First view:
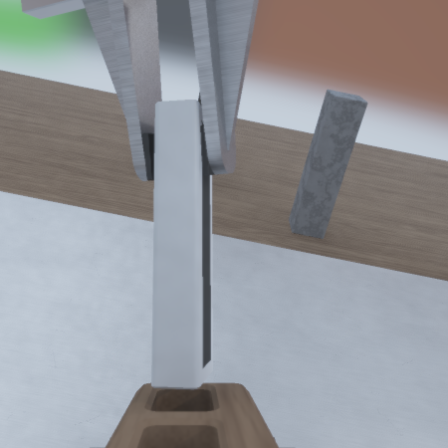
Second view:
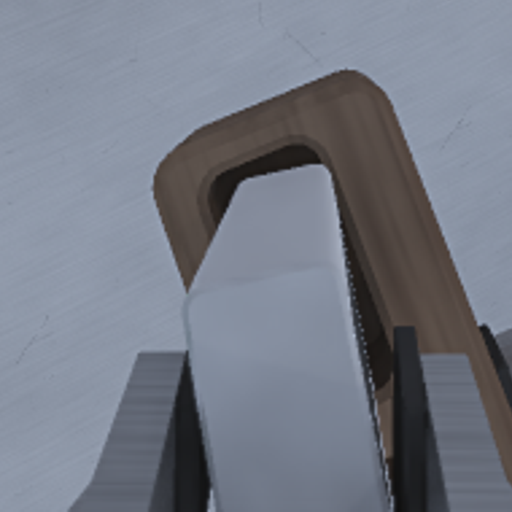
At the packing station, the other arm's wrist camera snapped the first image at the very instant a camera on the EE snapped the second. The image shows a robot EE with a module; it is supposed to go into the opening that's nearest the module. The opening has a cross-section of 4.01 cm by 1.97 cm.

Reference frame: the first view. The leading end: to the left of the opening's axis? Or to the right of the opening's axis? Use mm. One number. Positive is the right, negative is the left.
1
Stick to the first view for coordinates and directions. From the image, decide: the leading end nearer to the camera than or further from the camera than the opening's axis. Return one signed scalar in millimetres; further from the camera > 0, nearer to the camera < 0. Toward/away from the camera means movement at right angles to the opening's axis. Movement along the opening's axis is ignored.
0
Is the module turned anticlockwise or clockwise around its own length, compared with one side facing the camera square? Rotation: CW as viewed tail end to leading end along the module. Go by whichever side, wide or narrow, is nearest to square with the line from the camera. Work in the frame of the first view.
clockwise
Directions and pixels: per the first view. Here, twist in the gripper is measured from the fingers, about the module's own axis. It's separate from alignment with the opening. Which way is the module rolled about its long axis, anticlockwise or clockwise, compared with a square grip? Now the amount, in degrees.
anticlockwise, 13 degrees
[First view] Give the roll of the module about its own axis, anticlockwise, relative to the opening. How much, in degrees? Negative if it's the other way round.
-10
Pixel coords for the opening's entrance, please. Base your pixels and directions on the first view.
(183, 396)
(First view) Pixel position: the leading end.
(184, 379)
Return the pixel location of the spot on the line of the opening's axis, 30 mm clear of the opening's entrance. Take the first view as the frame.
(183, 304)
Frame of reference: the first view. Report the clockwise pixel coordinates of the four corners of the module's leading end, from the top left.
(152, 388), (174, 370), (212, 371), (197, 389)
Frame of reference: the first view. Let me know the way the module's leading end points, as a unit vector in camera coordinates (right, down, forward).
[0.00, 0.98, -0.18]
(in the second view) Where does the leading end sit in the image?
(303, 287)
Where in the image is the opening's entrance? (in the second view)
(299, 280)
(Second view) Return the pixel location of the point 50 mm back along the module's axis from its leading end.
(300, 365)
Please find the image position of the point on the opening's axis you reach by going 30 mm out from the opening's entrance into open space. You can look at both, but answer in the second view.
(297, 320)
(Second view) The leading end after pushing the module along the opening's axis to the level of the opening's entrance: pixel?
(303, 281)
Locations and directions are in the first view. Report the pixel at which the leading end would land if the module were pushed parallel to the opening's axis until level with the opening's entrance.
(184, 396)
